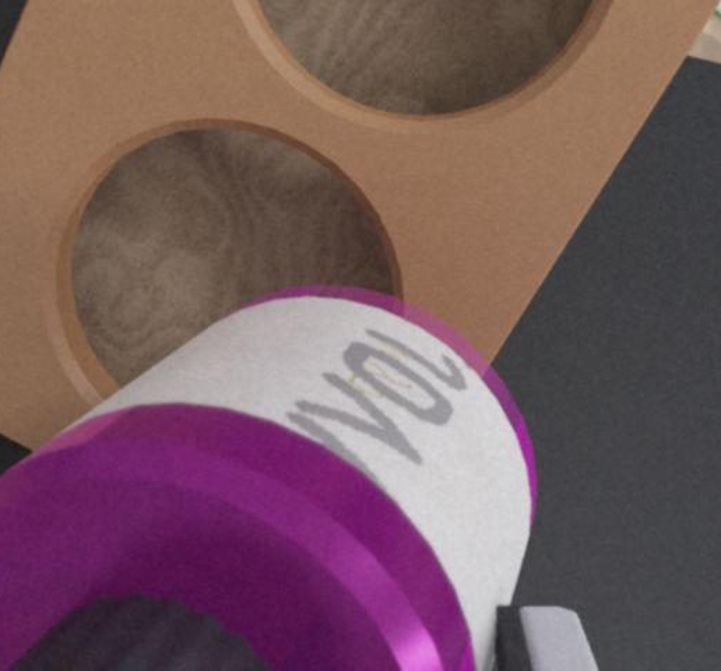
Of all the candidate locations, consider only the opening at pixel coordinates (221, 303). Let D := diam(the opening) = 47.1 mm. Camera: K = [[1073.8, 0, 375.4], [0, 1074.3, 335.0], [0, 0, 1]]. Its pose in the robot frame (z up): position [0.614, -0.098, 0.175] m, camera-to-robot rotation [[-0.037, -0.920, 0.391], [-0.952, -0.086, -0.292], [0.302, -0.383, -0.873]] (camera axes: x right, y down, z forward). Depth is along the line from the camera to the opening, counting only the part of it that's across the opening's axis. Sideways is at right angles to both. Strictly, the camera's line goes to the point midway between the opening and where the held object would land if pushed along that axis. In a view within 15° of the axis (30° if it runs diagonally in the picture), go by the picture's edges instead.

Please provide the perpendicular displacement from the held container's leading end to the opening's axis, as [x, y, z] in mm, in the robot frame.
[11.1, 20.3, 1.2]
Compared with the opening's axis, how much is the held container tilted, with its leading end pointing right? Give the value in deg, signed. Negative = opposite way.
10
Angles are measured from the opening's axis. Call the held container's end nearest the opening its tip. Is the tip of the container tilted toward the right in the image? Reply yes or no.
yes
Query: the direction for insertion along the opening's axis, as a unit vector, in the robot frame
[0.65, -0.32, -0.69]
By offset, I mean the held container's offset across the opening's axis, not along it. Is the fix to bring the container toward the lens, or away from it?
Toward the lens, 3.5 mm.
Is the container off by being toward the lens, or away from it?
Away from the lens, 3.5 mm.
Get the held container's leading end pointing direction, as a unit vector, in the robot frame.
[0.62, -0.49, -0.61]
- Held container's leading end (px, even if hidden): [346, 466]
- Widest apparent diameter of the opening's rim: 348 px
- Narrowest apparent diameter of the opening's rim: 322 px
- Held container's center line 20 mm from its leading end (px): [289, 546]
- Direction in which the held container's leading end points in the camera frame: [0.26, -0.29, 0.92]
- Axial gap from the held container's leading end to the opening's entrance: 23.5 mm
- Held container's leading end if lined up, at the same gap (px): [178, 361]
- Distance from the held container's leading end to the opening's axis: 23.2 mm
